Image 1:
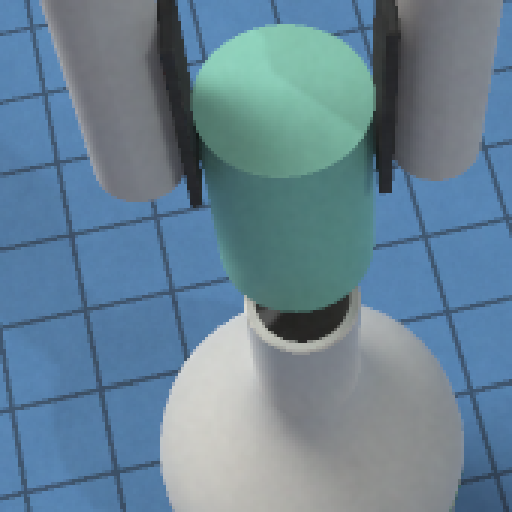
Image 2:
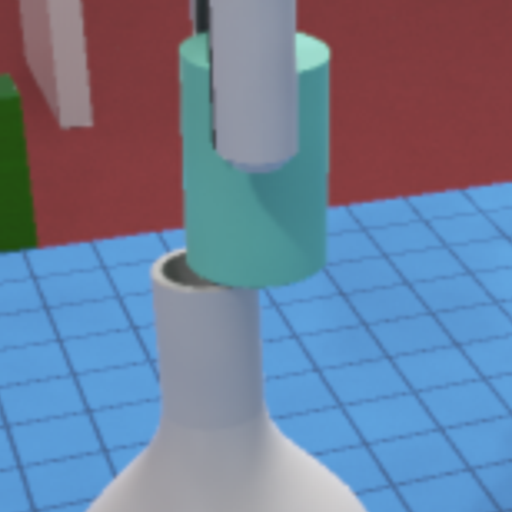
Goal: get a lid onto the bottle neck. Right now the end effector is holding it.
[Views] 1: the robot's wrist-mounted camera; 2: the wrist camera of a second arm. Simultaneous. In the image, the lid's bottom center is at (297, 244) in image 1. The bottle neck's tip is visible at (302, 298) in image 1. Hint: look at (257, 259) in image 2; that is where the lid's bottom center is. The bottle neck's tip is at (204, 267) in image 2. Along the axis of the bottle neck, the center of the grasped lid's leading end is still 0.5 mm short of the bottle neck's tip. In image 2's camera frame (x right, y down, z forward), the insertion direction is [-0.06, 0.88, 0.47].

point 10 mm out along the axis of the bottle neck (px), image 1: (299, 257)
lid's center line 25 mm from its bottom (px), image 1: (284, 114)
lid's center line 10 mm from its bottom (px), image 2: (256, 186)
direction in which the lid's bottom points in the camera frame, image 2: [-0.09, 0.89, 0.45]
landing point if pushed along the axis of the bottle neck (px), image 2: (257, 262)
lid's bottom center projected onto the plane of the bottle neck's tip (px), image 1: (297, 246)
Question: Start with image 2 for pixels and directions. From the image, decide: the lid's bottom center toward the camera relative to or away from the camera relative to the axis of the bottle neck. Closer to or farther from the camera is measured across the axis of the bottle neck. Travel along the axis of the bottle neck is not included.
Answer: away
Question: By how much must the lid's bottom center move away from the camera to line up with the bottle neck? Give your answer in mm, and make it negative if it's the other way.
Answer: -0.7
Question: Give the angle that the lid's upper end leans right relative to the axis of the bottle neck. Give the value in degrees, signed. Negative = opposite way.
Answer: 2.1
